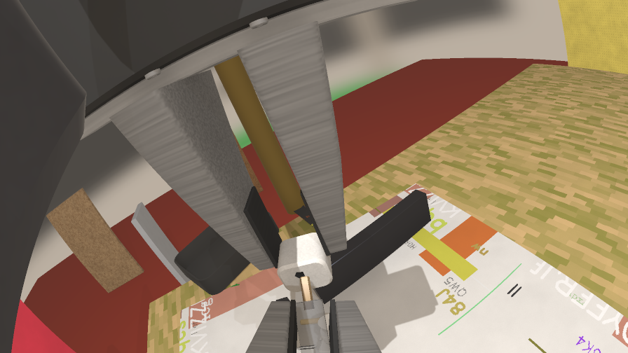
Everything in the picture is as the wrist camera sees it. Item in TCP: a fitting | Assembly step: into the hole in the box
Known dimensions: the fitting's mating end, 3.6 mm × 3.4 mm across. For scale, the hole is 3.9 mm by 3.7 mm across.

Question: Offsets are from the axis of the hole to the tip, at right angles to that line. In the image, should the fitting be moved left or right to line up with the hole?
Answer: Left
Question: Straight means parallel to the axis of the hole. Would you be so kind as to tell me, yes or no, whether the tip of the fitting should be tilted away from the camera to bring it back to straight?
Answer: Yes
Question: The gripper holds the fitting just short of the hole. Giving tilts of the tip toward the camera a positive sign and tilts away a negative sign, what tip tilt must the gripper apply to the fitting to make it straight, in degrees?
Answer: -36°
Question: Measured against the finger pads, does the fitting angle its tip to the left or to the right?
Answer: Left
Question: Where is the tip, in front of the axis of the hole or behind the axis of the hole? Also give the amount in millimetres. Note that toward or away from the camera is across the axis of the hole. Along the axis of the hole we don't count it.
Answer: In front, 1 mm
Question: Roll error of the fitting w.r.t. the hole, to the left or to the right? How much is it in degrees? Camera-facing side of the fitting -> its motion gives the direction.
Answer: Can't tell exactly from this view: somewhere between 12° left and 24° right. I'd look again from closer, or from another side.
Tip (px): (304,276)
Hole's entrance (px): (299,274)
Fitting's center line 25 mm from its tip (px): (314,344)
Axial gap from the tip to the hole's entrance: 2 mm
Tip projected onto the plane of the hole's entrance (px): (304,273)
